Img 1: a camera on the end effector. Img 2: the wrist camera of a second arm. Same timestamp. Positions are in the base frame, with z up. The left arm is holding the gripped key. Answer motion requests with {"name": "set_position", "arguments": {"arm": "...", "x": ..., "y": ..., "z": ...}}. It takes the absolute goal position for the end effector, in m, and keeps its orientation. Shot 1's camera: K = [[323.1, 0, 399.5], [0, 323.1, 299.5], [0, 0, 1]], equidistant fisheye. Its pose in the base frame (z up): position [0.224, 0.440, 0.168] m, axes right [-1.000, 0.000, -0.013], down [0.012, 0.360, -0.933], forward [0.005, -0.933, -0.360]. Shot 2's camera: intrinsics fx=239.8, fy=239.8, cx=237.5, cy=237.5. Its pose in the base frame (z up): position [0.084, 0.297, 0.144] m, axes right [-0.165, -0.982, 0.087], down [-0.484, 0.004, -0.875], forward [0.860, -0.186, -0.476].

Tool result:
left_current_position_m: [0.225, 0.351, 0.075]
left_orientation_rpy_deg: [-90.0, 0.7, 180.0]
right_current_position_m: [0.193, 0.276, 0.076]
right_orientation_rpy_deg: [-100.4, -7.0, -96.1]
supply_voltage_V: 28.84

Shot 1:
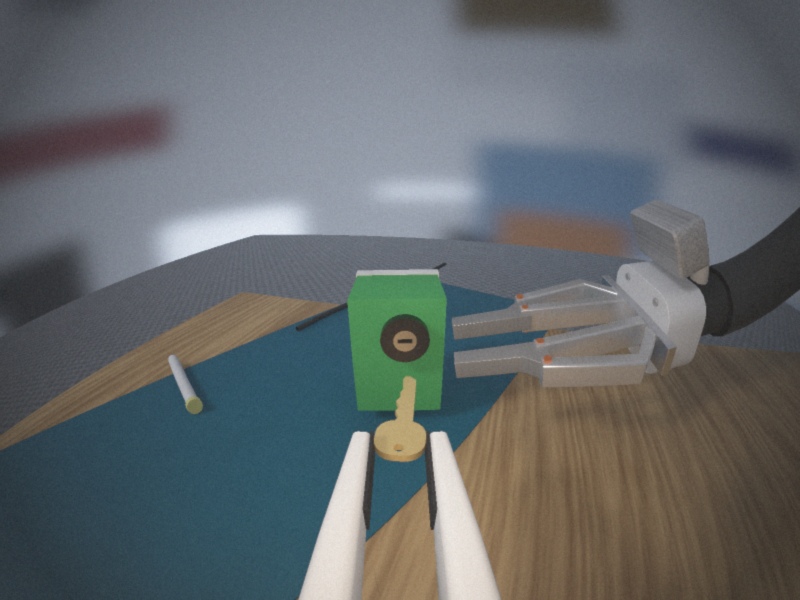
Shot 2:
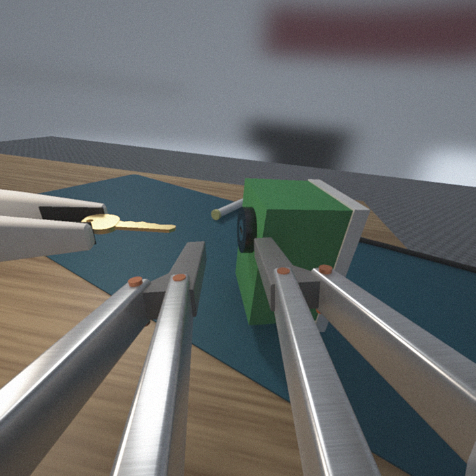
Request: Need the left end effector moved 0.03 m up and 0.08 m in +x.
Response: {"name": "set_position", "arguments": {"arm": "left", "x": 0.305, "y": 0.351, "z": 0.105}}
